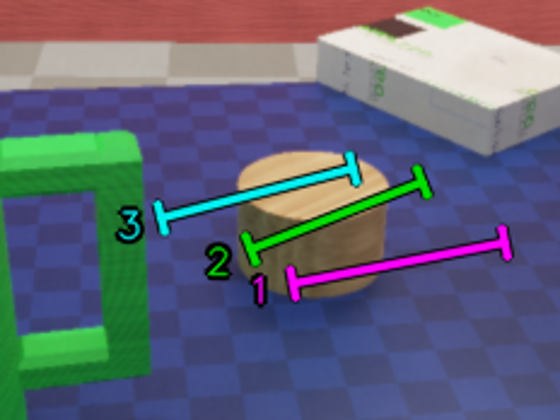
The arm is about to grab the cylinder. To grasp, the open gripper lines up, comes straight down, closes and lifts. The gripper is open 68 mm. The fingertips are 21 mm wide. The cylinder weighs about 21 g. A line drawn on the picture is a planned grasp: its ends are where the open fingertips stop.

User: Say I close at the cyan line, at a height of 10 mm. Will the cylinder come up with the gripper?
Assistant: No
